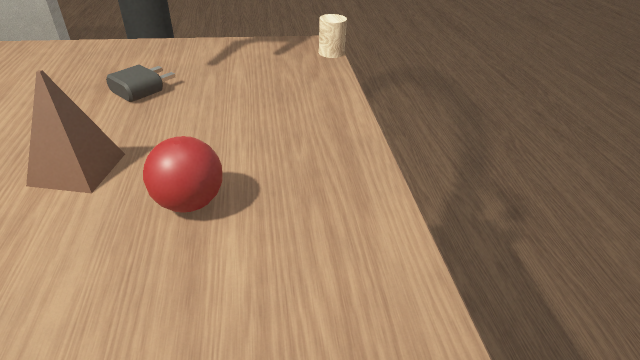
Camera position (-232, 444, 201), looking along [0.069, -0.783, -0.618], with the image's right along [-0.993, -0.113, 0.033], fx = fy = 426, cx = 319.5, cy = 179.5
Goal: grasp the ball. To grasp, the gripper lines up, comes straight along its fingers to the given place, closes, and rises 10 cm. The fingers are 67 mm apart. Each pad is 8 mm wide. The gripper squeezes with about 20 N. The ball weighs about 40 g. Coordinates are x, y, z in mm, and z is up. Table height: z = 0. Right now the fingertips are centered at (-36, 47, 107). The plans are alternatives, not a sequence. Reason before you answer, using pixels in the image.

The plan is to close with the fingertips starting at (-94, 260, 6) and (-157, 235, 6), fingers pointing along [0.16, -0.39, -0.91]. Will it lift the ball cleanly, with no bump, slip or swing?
Open fingertips: (129, 221) and (234, 205)
Their height above the table: 6 mm
Way in: clear.
The fingers overlap it by 24 mm from their tips.
They only catch its edge, so the first finger pushes it aside.
Answer: No.

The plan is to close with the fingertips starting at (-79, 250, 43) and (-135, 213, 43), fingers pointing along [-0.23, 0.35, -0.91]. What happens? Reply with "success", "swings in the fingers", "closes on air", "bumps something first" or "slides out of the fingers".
Open fingertips: (99, 164) and (207, 139)
Their height above the table: 43 mm
Way in: clear.
The fingers overlap it by 6 mm from their tips.
They meet a corner or a slope.
That's too steep for friction to hold.
Answer: slides out of the fingers
